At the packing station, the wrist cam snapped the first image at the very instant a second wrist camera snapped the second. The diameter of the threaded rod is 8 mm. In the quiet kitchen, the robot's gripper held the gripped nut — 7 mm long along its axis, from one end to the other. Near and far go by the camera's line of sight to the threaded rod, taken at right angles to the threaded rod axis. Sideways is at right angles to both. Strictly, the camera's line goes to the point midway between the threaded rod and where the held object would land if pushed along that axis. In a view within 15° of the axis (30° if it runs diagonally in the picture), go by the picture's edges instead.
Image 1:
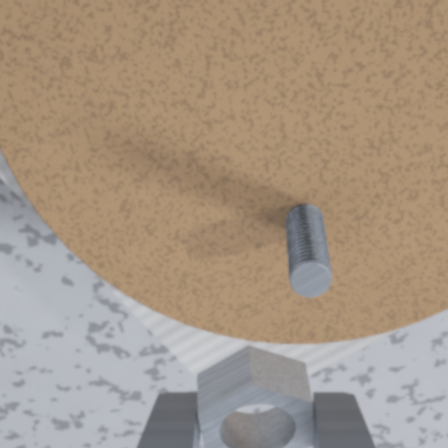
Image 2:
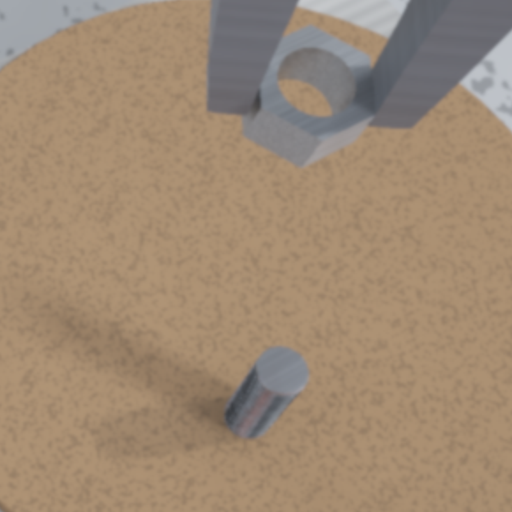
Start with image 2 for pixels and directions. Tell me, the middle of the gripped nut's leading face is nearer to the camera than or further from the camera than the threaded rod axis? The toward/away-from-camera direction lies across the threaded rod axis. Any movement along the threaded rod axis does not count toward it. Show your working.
Image 2: leading end at (294, 112), threaded rod at (283, 369)
Image 1: leading end at (253, 388), threaded rod at (310, 280)
Let g be the gap along the axis, d the offset away from image 2's camera, and s the offset to the right in image 2
s ≈ -15.7 mm
In image 2 it looks 24.8 mm out along the axis: 0.43 g + 0.9 d + 0.1 s = 24.8
In image 1 it looks 12.1 mm out along the axis: 0.55 g - 0.67 d + 0.49 s = 12.1
Solving: g = 45.3 mm, d = 7.7 mm
Answer: Further
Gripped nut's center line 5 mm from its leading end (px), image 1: (256, 419)
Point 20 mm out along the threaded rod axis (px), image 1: (318, 349)
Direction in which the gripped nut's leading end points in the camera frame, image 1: [-0.07, -0.67, 0.74]
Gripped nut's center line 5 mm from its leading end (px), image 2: (310, 89)
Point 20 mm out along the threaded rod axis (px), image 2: (323, 317)
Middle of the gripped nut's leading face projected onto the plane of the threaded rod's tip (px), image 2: (213, 276)
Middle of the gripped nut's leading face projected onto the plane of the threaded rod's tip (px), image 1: (254, 210)
